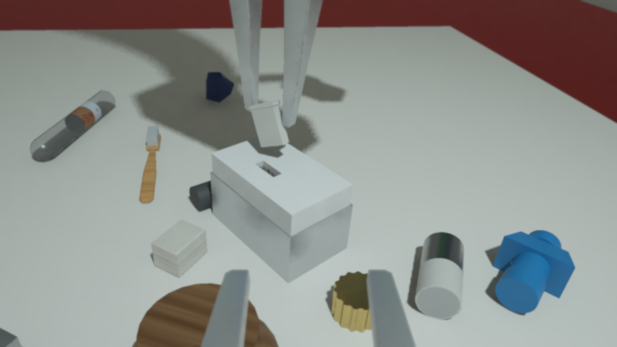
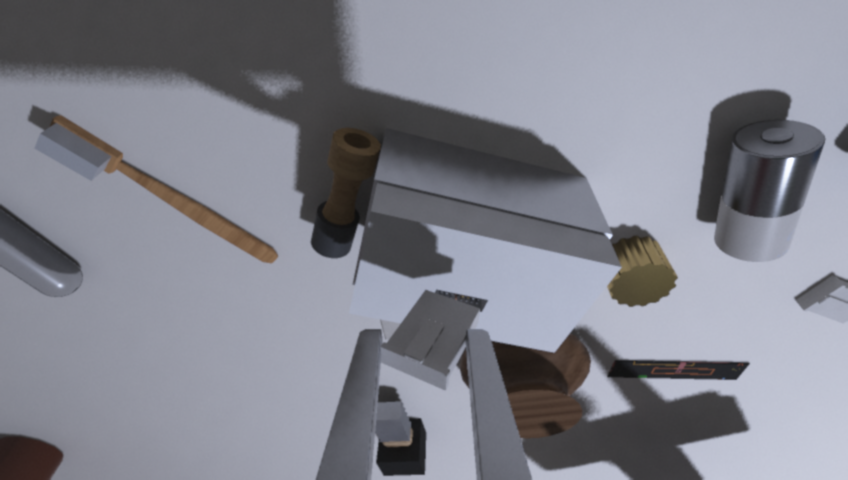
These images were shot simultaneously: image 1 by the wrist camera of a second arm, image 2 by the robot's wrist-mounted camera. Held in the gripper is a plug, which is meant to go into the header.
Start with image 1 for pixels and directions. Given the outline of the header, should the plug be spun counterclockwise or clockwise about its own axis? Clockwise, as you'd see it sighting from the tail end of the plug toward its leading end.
Clockwise

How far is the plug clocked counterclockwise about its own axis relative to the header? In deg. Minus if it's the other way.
+14

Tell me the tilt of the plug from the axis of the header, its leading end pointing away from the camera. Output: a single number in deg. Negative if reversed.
-19

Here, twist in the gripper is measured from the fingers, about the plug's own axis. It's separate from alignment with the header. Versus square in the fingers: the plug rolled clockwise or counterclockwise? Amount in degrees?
Clockwise, 1°

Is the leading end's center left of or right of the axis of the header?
Right

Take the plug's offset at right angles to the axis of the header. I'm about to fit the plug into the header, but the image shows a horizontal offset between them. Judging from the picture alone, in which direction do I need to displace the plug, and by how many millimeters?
Left, 4 mm.

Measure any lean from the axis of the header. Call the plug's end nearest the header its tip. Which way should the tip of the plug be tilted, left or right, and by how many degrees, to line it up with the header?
Left, 16 degrees

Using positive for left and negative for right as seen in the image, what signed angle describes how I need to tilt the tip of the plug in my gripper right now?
16°

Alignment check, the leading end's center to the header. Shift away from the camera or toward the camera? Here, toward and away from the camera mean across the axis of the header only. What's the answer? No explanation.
Toward

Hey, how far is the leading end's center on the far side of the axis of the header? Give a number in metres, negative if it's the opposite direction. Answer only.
+0.011
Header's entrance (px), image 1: (268, 168)
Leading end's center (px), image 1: (274, 144)
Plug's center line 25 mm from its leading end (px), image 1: (264, 107)
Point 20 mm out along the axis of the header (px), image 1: (268, 141)
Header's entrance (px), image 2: (459, 301)
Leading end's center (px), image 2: (452, 305)
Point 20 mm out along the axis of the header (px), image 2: (461, 347)
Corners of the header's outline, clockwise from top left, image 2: (436, 289), (488, 300), (481, 312), (431, 301)
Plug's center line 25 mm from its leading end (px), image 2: (416, 361)
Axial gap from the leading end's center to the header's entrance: 0.012 m
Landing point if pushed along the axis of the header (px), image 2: (451, 279)
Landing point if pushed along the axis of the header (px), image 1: (274, 160)
